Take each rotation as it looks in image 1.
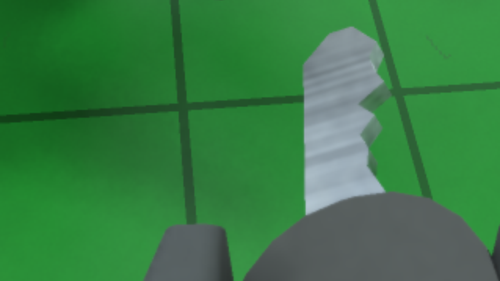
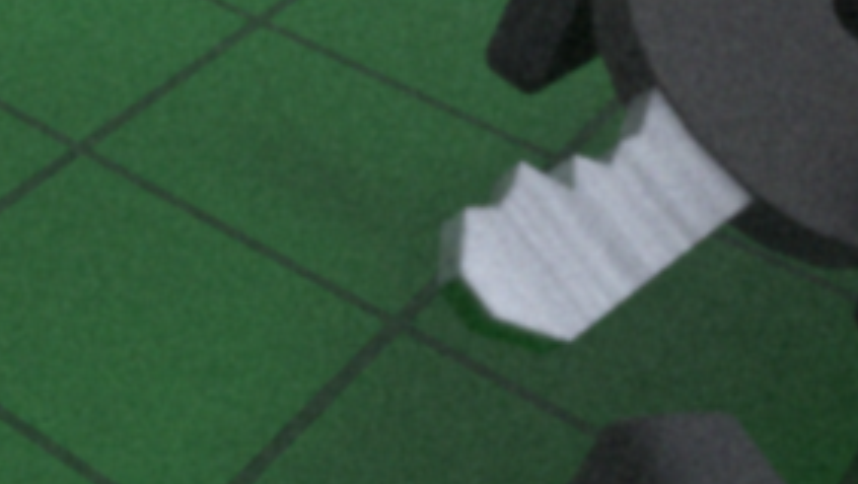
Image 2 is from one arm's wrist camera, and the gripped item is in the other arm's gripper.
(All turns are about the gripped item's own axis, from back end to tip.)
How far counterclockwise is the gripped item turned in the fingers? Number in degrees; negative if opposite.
23
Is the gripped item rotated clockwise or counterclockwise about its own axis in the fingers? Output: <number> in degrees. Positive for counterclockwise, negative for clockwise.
23
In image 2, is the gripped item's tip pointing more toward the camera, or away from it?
toward
